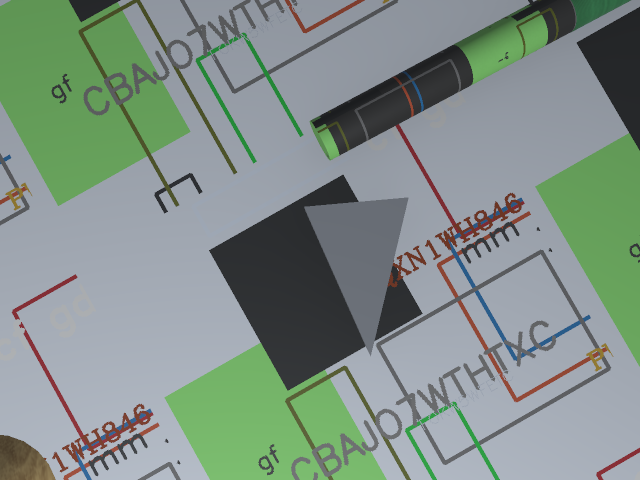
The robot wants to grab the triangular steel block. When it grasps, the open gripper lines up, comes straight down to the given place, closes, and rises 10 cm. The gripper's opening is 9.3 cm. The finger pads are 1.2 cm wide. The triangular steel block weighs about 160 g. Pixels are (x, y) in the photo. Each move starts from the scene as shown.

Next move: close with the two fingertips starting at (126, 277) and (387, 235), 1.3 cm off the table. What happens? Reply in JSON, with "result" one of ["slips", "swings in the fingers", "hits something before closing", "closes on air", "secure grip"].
{"result": "hits something before closing"}

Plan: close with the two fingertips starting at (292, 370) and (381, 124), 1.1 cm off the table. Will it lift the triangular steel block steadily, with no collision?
No.

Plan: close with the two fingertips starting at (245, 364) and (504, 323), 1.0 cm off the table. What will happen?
It's held firmly, and lifts cleanly.

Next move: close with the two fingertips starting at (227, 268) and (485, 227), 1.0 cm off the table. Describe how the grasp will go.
It's held firmly, and lifts cleanly.

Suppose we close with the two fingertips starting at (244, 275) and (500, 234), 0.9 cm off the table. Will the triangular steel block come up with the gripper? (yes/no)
yes

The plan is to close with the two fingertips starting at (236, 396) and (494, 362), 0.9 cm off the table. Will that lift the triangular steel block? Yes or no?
No
